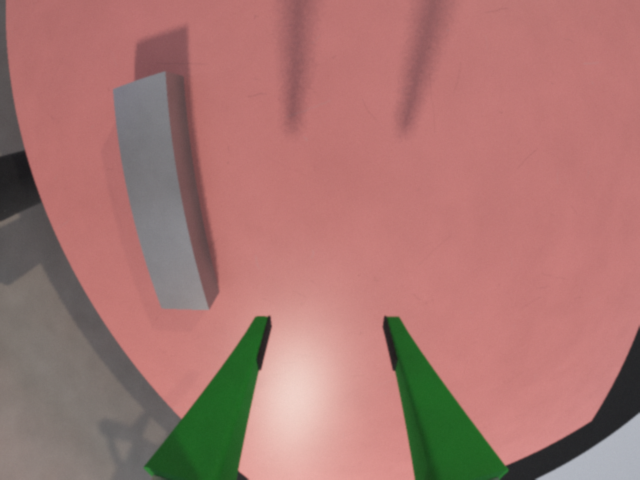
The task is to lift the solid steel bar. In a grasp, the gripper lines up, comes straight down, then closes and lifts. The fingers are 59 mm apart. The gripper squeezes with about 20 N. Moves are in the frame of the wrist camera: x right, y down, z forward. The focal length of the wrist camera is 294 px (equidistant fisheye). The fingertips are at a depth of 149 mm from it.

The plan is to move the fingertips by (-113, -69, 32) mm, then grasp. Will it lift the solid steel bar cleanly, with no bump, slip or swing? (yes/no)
yes

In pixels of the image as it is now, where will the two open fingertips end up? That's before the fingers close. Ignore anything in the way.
(129, 203) and (198, 199)

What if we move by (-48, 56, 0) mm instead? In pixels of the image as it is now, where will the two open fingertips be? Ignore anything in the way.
(199, 401) and (294, 411)

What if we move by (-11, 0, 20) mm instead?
(259, 312) and (358, 313)
